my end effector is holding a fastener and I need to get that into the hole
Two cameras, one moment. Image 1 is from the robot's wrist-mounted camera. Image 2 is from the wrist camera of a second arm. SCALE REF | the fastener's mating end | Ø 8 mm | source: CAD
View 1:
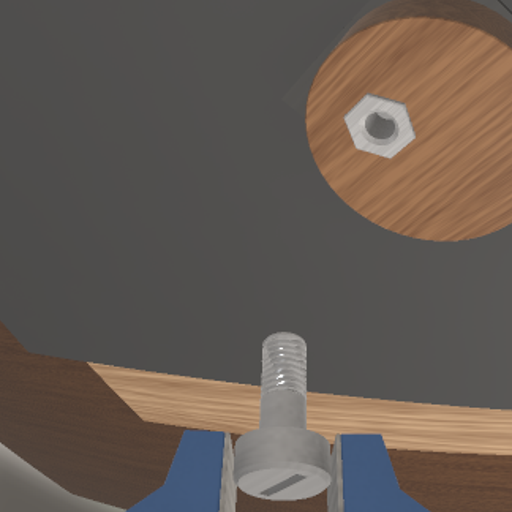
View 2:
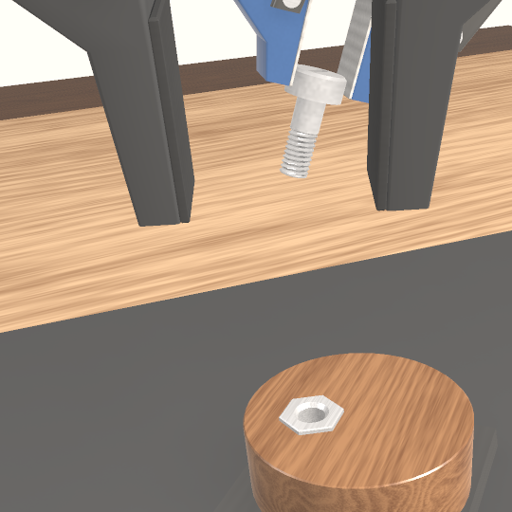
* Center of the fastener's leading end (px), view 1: [284, 344]
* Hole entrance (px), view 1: [378, 128]
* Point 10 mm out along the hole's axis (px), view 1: [371, 144]
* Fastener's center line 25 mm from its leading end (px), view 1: [282, 472]
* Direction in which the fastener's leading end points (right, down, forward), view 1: [0.01, -0.75, 0.66]
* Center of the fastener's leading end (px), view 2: [293, 173]
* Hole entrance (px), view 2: [311, 412]
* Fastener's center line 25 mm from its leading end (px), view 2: [316, 79]
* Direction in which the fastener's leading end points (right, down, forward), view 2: [-0.22, 0.87, 0.44]
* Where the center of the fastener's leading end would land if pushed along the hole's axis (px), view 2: [312, 413]
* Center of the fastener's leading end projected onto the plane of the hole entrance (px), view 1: [379, 131]
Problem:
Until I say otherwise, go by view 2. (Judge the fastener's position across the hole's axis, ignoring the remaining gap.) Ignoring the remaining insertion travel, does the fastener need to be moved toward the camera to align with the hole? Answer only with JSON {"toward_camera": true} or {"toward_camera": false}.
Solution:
{"toward_camera": false}
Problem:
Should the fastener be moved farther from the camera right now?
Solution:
Yes
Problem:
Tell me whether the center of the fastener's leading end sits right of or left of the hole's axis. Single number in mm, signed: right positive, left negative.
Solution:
0.5
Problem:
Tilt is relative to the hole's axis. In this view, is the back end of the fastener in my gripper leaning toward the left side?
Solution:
No
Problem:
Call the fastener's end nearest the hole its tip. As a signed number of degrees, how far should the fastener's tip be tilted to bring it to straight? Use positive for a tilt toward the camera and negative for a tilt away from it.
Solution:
-3°
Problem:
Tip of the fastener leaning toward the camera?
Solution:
Yes
